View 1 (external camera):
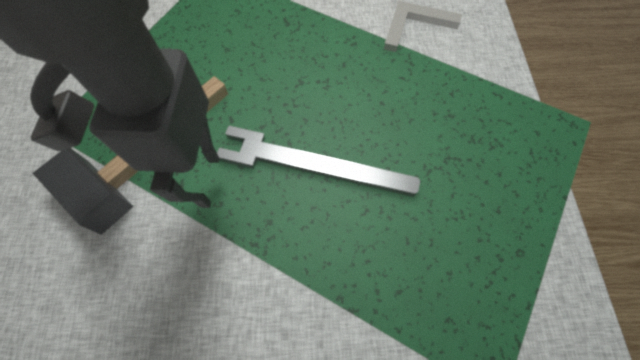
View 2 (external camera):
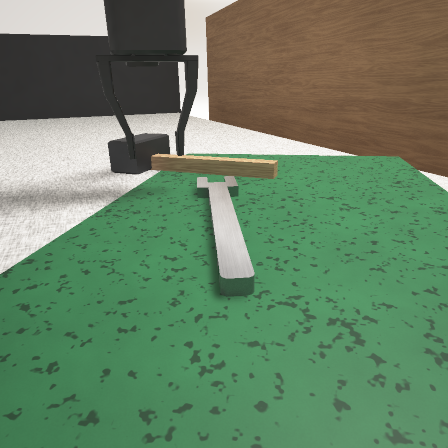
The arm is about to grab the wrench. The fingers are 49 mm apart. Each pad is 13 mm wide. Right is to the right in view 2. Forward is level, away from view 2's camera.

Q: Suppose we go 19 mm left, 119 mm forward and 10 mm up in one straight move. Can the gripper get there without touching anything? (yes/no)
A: yes
